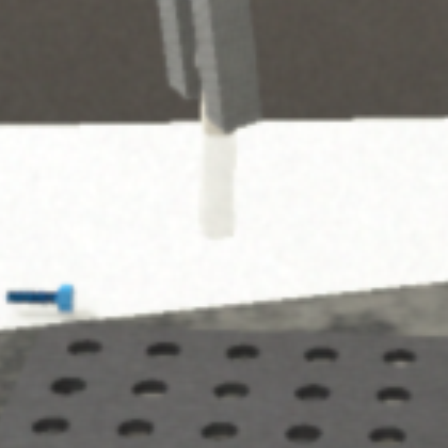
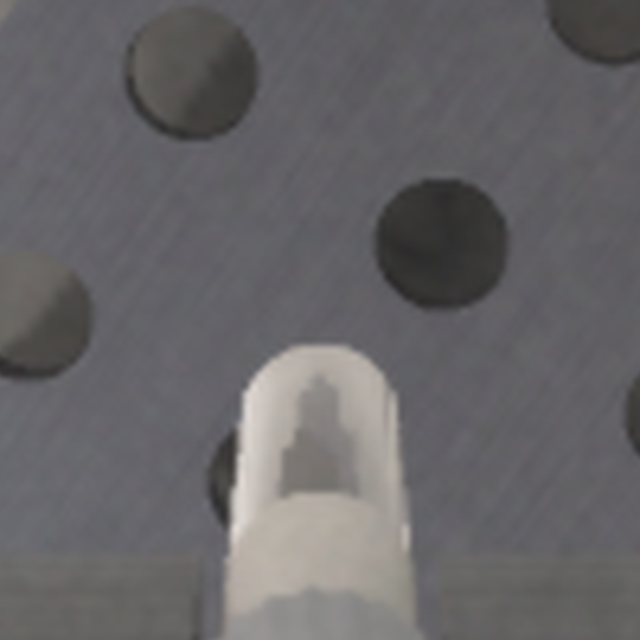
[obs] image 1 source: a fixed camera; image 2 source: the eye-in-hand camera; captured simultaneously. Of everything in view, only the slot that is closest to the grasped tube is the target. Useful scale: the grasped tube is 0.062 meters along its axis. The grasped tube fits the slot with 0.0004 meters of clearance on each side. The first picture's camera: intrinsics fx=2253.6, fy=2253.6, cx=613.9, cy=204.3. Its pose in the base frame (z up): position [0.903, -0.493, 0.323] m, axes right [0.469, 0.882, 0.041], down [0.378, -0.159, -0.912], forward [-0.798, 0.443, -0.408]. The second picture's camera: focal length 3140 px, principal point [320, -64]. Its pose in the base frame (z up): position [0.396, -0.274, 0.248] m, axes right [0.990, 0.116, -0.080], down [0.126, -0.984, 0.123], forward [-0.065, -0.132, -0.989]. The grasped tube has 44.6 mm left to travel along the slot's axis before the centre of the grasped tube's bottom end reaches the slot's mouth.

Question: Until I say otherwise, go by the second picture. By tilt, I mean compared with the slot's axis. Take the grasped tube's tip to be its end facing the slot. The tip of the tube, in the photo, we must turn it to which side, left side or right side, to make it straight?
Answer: right
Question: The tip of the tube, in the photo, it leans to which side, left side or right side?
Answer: left
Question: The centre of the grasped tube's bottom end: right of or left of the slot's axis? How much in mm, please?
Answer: left, 5 mm
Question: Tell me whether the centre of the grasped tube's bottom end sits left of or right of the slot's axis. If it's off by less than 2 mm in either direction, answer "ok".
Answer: left
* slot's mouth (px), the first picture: [231, 390]
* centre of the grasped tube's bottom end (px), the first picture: [217, 232]
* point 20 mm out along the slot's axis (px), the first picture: [229, 324]
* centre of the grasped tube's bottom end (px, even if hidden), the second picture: [320, 415]
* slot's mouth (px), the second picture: [441, 244]
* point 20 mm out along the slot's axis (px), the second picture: [429, 312]
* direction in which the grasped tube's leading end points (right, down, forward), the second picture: [0.00, -0.11, 0.99]
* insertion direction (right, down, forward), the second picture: [0.08, -0.12, 0.99]
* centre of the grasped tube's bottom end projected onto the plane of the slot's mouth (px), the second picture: [369, 245]
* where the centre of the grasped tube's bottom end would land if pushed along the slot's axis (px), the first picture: [222, 382]
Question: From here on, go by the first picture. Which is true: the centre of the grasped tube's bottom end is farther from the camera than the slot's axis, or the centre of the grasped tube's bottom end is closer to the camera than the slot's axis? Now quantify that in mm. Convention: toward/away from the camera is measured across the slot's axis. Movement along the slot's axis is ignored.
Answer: farther, 5 mm
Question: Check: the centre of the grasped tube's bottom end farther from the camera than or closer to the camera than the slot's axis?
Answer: farther
